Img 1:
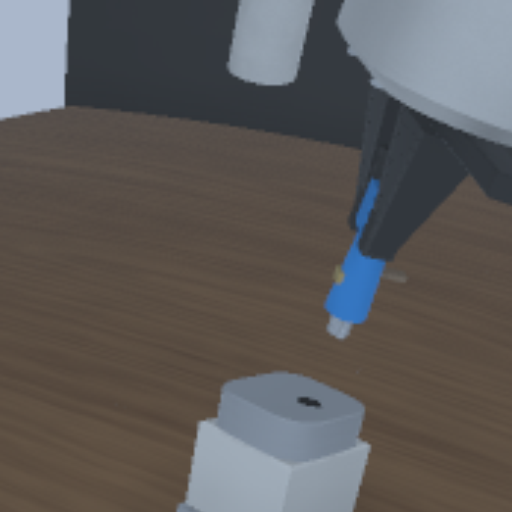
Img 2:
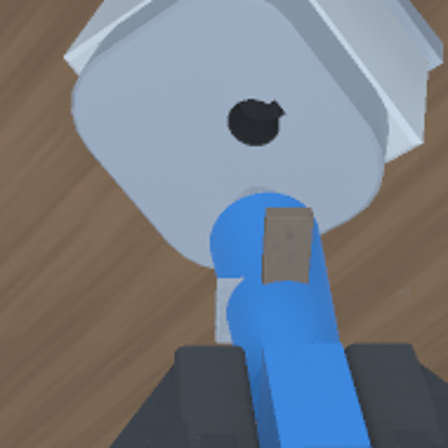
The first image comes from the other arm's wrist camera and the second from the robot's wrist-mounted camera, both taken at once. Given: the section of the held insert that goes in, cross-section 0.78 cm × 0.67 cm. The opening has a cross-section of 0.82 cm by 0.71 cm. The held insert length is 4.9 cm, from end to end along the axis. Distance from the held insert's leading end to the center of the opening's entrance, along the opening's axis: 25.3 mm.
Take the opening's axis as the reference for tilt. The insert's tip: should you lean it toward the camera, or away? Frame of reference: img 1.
toward

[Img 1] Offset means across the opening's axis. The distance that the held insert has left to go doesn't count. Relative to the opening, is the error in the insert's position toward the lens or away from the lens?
Toward the lens

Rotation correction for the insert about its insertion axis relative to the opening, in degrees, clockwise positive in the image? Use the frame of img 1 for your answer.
-39.7

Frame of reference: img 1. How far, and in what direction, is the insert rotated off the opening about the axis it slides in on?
39.7 degrees clockwise

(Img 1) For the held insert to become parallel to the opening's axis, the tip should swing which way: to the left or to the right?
right

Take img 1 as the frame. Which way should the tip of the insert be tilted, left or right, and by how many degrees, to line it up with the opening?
Right, 6.6 degrees
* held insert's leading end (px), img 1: [337, 331]
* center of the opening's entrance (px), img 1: [309, 402]
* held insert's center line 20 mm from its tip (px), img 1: [359, 275]
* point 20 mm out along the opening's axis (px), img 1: [323, 342]
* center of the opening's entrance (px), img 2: [253, 123]
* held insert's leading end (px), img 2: [257, 208]
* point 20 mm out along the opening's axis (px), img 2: [228, 196]
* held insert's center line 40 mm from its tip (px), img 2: [305, 432]
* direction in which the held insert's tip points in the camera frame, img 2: [-0.05, -0.46, 0.89]
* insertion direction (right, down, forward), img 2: [0.22, -0.48, 0.85]
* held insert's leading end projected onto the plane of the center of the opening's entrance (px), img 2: [285, 113]
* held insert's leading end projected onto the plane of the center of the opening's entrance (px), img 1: [318, 408]
